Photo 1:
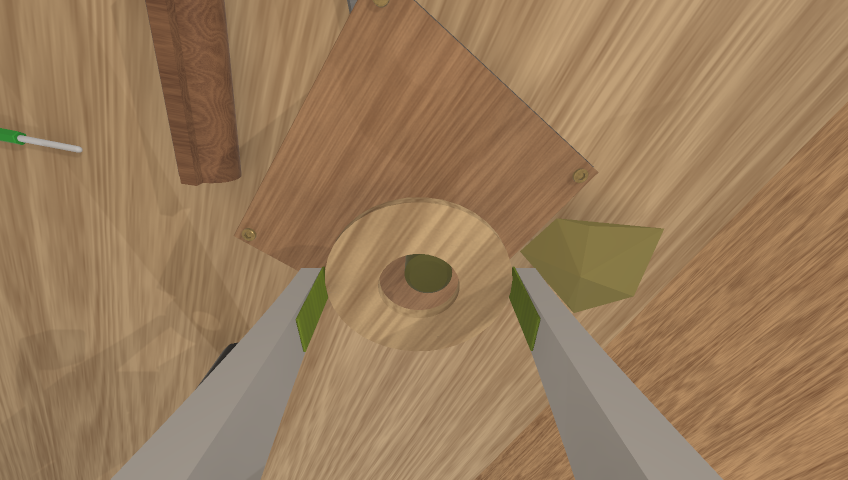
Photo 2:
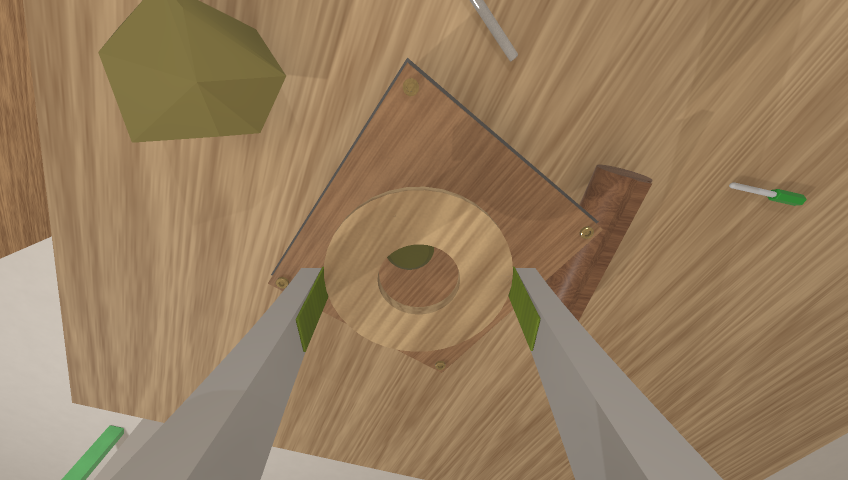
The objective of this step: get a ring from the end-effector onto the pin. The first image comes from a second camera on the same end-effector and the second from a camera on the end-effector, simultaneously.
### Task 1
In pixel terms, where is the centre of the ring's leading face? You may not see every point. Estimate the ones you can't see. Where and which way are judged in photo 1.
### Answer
[419, 280]

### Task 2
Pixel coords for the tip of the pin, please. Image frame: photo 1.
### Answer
[428, 277]

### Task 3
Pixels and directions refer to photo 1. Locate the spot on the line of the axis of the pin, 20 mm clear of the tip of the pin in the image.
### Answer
[430, 312]

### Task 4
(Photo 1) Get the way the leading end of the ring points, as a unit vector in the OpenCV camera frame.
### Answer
[-0.01, -0.50, 0.86]

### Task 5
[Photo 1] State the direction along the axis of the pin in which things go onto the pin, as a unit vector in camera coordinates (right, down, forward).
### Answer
[-0.01, -0.47, 0.88]

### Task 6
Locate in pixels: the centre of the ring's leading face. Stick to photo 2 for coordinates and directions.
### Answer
[418, 274]

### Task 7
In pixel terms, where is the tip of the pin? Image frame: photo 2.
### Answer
[409, 251]

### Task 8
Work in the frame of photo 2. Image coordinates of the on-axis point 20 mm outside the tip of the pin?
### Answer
[407, 284]

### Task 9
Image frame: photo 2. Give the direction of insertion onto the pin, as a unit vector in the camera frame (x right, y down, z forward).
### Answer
[-0.01, -0.47, 0.88]

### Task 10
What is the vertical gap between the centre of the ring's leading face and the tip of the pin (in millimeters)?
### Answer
8.4

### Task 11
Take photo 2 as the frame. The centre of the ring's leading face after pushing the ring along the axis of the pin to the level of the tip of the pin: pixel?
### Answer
[418, 261]

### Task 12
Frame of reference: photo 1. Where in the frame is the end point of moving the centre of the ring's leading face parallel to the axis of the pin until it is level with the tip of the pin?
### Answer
[419, 267]

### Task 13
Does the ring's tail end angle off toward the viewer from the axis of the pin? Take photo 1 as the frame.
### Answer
no

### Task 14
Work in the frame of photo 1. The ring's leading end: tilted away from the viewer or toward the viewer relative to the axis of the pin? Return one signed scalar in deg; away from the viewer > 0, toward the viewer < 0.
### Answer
-2

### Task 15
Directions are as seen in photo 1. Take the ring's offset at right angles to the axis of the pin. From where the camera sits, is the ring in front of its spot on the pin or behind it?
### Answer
in front

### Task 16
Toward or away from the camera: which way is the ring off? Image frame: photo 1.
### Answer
Toward the camera

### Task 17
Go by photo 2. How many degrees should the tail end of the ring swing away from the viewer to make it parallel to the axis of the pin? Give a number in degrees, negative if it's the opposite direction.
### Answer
+2
